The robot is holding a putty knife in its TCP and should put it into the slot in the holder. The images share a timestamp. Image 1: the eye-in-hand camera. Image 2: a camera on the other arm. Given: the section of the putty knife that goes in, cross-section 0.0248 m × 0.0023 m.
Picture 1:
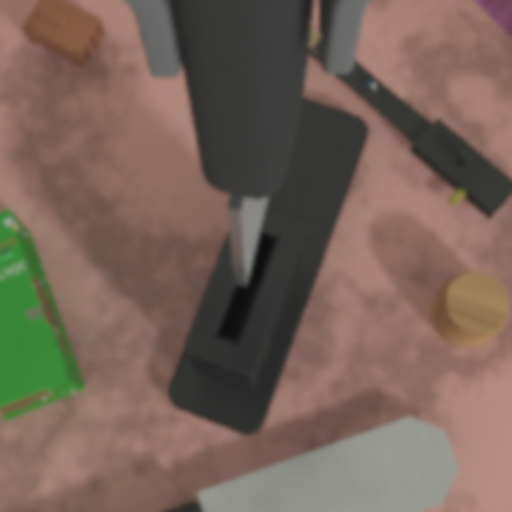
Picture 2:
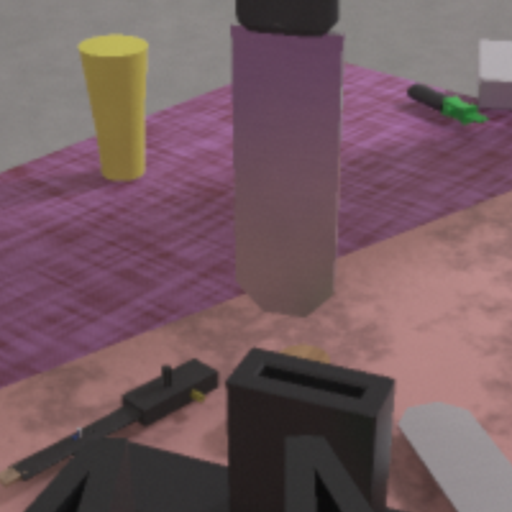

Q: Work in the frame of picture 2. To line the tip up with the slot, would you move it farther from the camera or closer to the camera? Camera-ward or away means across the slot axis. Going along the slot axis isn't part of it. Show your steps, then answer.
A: Tip at (285, 313), slot at (311, 379)
Gap along the axis ≈ 18.5 mm
Pushed straight in, it lands at (284, 374)
Its miss has a component of 4.2 px farther from the camera
Scale that way ≈ 2.18 px/mm
Offset = 4.2 / 2.18 = 1.9 mm
Answer: closer
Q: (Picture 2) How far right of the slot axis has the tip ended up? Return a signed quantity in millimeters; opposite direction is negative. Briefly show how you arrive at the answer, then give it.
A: Tip at (285, 313), slot at (311, 379)
Gap along the axis ≈ 18.5 mm
Pushed straight in, it lands at (284, 374)
Its miss has a component of 26.6 px left
Scale that way ≈ 3.87 px/mm
Offset = 26.6 / 3.87 = 6.9 mm
Answer: -6.9
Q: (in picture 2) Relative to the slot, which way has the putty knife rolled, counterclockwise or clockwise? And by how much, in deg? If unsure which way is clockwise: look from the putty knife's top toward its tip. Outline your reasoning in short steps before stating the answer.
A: Across its tip, its midline runs from (264, 310) to (306, 316)
Matched to the slot, that would run from (264, 309) to (305, 318)
So it's rolled about 7° counterclockwise
Answer: counterclockwise, 7 degrees
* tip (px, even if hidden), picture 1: (254, 239)
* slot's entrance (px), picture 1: (246, 284)
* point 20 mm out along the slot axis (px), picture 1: (245, 267)
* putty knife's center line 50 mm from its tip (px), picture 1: (253, 175)
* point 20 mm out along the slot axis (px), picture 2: (312, 313)
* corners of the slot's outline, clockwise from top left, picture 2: (265, 363), (365, 385), (359, 396), (257, 373)
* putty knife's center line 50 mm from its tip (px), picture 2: (286, 123)
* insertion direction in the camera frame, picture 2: [-0.02, 0.83, 0.55]
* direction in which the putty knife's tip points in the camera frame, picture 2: [-0.02, 0.83, 0.55]
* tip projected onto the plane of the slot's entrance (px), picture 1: (254, 257)
